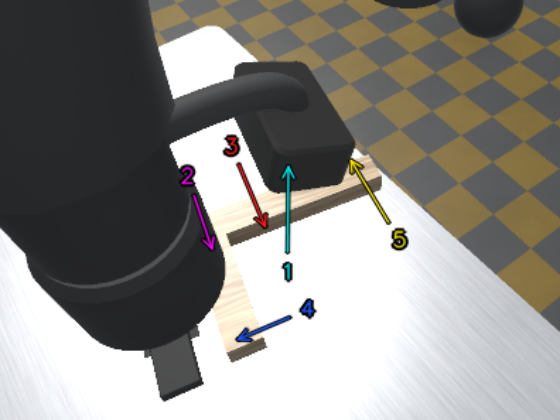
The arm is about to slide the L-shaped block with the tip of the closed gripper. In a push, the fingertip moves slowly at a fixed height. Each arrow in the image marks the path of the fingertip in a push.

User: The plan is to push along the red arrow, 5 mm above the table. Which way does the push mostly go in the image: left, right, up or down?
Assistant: down

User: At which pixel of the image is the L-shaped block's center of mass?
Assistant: (267, 234)

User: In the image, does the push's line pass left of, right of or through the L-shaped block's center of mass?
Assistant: Through it

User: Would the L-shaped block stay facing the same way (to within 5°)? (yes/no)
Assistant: yes
